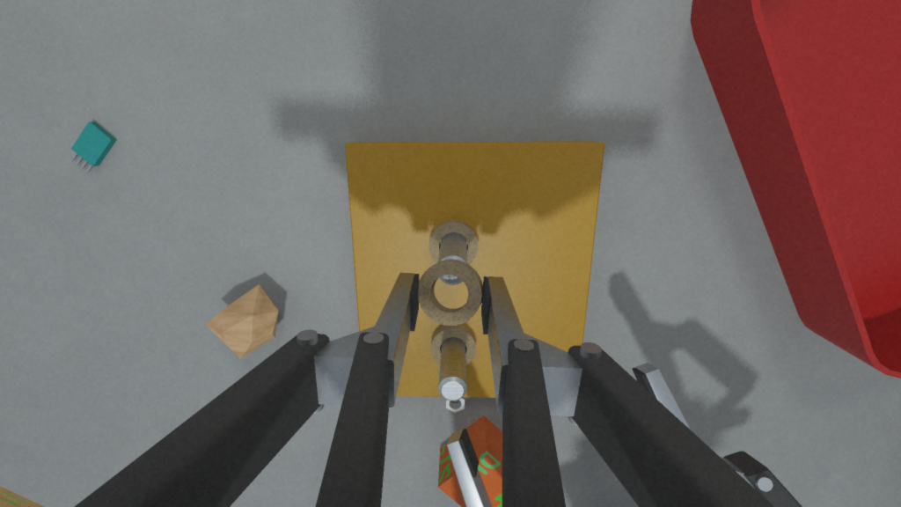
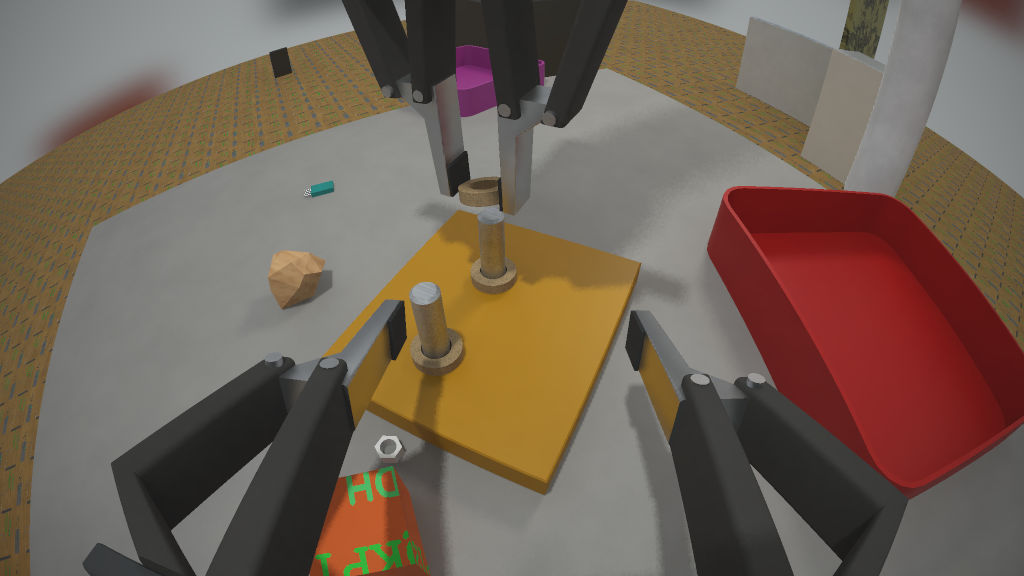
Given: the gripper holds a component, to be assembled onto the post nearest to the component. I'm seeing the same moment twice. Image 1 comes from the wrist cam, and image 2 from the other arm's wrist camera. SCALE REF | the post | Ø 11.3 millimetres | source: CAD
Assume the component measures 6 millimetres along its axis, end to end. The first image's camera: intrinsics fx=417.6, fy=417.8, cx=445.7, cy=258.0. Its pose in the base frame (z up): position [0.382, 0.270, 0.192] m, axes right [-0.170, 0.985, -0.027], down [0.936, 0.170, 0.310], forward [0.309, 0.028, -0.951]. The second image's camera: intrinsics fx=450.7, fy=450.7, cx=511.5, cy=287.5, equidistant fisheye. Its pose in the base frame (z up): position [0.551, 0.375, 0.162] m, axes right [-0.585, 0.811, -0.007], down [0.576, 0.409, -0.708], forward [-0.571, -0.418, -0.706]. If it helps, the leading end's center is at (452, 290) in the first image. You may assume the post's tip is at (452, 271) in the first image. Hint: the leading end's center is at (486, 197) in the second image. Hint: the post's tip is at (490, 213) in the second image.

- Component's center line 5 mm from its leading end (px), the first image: (449, 293)
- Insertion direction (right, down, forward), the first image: [0.03, -0.31, 0.95]
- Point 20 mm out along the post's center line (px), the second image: (489, 172)
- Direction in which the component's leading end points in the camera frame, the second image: [0.09, 0.86, 0.51]
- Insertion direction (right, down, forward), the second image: [0.01, 0.71, 0.71]
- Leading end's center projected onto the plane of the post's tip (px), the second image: (487, 217)
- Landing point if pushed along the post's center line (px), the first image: (452, 279)
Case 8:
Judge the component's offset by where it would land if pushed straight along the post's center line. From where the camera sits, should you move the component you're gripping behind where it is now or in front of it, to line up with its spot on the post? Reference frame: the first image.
In front
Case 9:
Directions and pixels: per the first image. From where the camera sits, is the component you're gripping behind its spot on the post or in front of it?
Behind
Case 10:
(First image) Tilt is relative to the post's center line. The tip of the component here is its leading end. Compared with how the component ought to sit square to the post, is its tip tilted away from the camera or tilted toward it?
Away from the camera
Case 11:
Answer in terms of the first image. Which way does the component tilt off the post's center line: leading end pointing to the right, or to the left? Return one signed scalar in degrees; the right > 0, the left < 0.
11
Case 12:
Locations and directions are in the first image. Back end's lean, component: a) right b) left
b
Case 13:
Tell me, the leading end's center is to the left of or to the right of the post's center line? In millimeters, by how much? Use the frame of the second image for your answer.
Left, 1.6 mm
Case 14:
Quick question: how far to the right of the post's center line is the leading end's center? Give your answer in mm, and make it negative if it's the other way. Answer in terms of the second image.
-1.6
